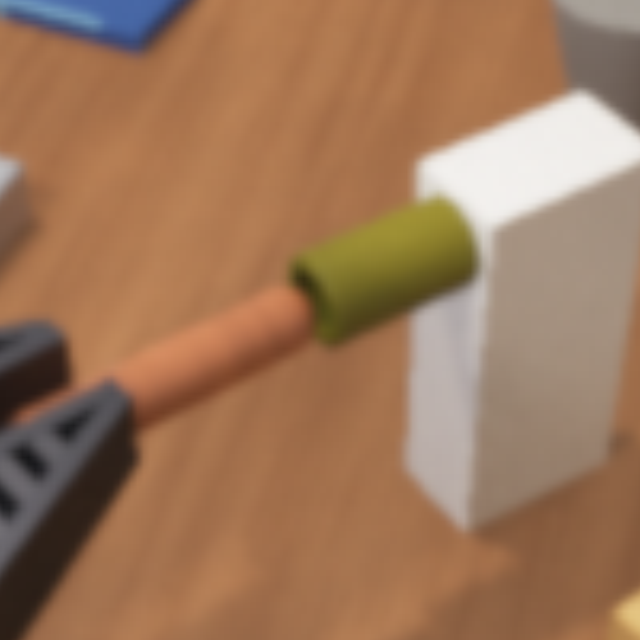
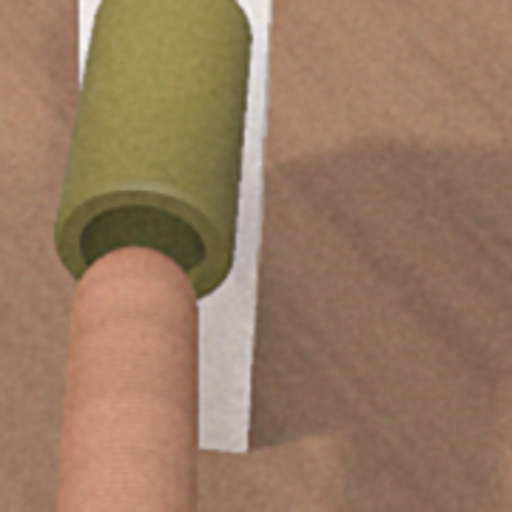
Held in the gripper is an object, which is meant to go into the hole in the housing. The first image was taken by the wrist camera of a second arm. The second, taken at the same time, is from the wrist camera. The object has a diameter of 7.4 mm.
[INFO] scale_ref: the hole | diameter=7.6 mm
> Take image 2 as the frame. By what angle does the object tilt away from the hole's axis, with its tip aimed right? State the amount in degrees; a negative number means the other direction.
-4.3
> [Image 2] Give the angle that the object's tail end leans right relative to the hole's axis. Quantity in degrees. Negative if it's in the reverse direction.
4.3
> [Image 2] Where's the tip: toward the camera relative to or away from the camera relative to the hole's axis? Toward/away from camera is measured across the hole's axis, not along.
away
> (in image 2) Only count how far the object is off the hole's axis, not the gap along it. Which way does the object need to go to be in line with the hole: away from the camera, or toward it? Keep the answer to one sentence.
It needs to go toward the camera.
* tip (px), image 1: (309, 309)
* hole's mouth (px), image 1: (312, 303)
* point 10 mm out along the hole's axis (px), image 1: (232, 339)
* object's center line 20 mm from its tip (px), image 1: (155, 386)
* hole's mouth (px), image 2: (143, 250)
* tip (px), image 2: (137, 264)
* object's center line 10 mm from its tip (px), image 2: (131, 411)
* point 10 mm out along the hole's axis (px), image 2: (122, 399)
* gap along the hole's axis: 0.2 mm
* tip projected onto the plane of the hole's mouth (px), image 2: (138, 261)
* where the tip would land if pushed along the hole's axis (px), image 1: (310, 308)
